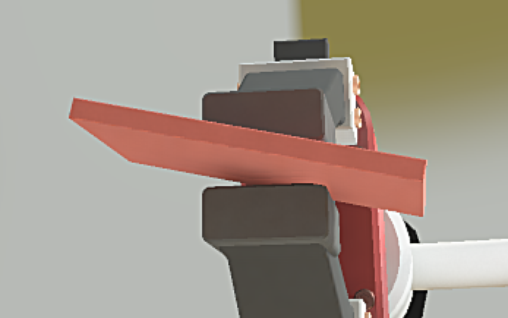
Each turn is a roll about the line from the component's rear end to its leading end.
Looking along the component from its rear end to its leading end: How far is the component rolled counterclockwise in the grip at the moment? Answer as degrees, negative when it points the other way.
+12.7
